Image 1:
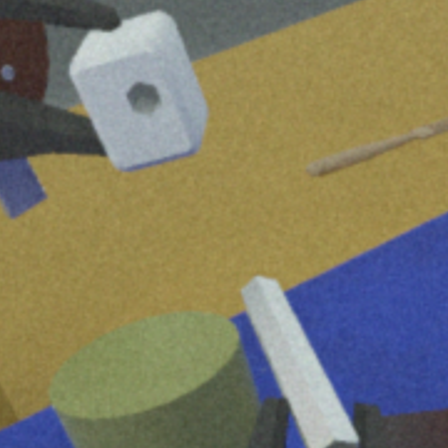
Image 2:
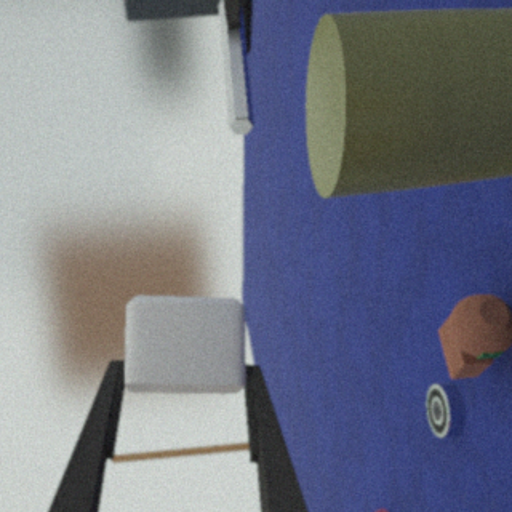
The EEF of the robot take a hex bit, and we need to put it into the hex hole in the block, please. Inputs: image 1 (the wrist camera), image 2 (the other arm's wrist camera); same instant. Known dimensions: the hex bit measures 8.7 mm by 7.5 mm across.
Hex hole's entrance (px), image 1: [144, 99]
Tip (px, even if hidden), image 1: [260, 293]
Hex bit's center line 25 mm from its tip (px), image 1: [287, 350]
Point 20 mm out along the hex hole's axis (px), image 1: [131, 131]
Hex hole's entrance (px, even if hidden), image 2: [176, 308]
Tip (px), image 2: [241, 127]
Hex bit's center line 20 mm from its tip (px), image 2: [237, 83]
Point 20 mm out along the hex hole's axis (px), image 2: [177, 239]
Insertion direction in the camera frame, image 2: [-0.01, 0.99, -0.11]
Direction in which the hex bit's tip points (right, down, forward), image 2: [0.05, 0.92, -0.38]
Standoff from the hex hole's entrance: 70 mm
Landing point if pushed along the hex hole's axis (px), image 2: [241, 329]
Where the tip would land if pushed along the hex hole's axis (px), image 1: [274, 149]
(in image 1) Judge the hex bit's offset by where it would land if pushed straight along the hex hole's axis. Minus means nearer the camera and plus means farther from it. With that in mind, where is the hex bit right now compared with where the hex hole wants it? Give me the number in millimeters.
+3 mm
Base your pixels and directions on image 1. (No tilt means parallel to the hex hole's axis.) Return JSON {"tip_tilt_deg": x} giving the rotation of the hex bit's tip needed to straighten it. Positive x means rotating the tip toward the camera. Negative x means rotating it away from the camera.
{"tip_tilt_deg": 11.0}
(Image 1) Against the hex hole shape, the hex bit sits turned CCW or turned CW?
CW
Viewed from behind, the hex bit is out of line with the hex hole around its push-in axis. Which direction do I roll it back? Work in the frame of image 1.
Counterclockwise
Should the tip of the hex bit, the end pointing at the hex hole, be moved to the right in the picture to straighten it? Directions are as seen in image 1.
Yes
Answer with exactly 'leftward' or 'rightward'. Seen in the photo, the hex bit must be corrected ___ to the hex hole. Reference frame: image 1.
leftward
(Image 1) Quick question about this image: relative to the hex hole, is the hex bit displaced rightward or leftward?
It's displaced rightward.
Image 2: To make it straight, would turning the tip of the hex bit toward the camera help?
No
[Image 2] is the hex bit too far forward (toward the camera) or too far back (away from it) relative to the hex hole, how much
too far back, 28 mm
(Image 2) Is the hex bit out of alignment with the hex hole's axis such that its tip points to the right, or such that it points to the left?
Right
